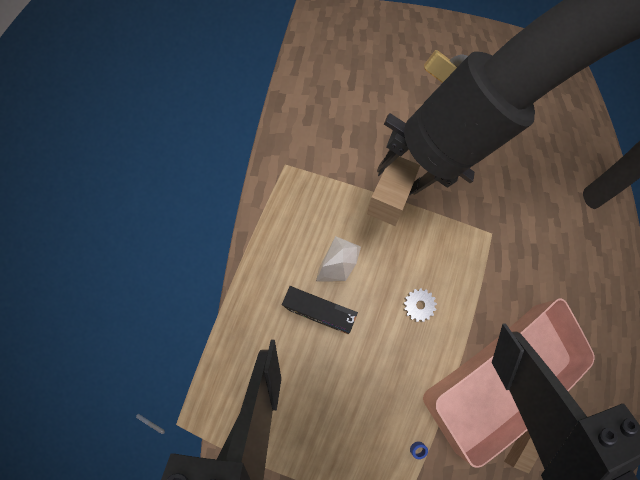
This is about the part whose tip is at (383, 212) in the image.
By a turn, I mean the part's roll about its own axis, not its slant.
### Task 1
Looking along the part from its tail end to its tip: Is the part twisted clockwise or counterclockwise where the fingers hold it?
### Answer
Clockwise

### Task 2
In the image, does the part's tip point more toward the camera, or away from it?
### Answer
Toward

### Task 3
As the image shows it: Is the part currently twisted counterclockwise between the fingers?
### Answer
Yes

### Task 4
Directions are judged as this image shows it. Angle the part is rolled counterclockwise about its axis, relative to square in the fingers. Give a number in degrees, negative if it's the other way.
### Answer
20
